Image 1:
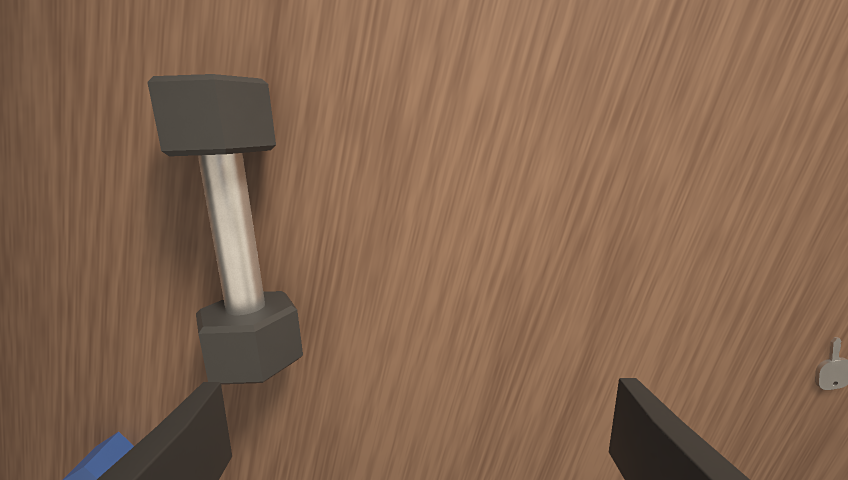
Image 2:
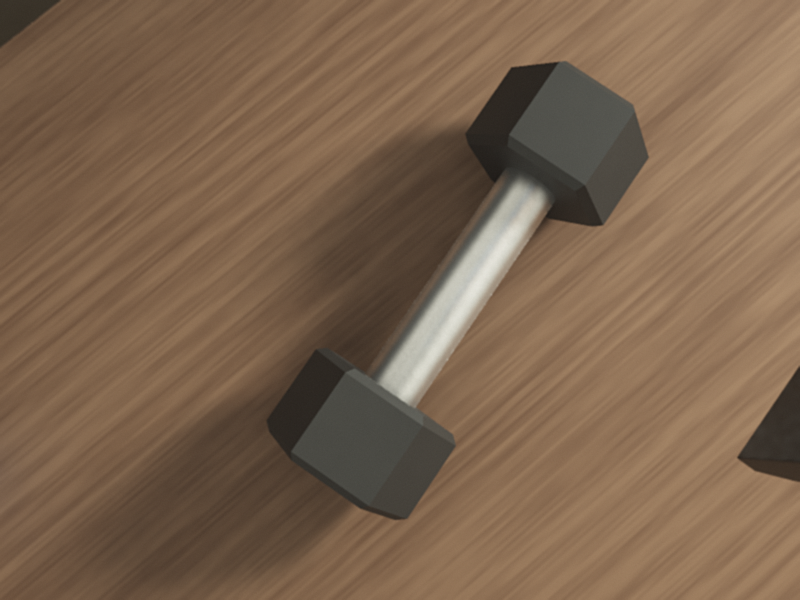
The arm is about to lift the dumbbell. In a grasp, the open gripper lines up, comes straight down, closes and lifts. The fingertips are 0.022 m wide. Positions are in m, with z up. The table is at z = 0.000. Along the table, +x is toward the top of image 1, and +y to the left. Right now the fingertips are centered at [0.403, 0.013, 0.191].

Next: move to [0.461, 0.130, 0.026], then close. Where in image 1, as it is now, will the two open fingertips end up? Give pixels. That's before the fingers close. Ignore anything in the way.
[141, 149] and [305, 148]

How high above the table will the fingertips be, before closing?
0.026 m

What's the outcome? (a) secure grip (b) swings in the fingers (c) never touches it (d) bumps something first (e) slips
b

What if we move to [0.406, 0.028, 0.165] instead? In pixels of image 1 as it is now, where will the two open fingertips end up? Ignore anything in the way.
[213, 355] and [528, 352]

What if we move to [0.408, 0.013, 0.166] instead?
[262, 351] and [578, 348]

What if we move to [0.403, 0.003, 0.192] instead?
[265, 423] and [656, 419]
